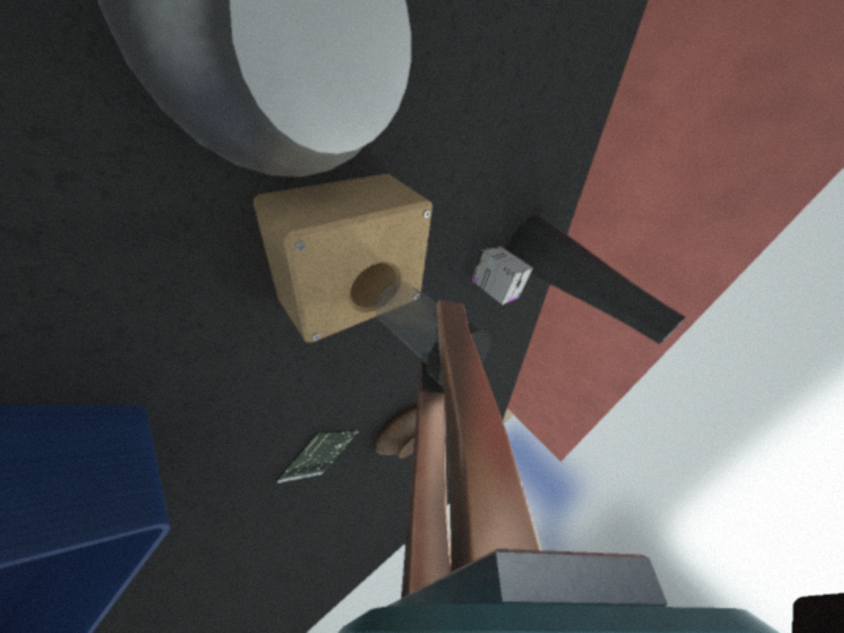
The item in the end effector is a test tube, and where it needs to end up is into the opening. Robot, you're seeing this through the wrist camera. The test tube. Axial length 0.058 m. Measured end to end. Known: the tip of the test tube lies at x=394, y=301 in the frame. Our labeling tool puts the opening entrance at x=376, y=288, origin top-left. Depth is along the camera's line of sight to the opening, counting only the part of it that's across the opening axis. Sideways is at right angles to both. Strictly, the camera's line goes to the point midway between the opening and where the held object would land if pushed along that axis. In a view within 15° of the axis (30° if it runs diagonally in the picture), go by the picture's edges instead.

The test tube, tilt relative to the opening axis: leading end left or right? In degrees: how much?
5° left
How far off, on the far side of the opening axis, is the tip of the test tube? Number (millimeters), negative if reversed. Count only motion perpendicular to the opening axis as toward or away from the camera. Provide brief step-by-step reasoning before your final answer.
Leading end at x=394, y=301, opening at x=376, y=288
Gap along the axis ≈ 5.8 mm
Pushed straight in, it lands at x=388, y=295
Its miss has a component of 14.1 px farther from the camera
Scale that way ≈ 1.17 px/mm
Offset = 14.1 / 1.17 = 12.1 mm
=> 12.1
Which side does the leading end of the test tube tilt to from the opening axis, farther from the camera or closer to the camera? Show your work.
If it were straight, the test tube would be seen about 53° from end-on
It's seen about 46° from end-on
Its tail end leans 53 - 46 = 7° closer to the camera, so its leading end points farther from the camera
=> farther
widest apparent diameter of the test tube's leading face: 42 px
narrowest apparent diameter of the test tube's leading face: 29 px
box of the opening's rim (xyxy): [352, 265, 398, 309]
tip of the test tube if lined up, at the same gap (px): x=381, y=294
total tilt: 8°
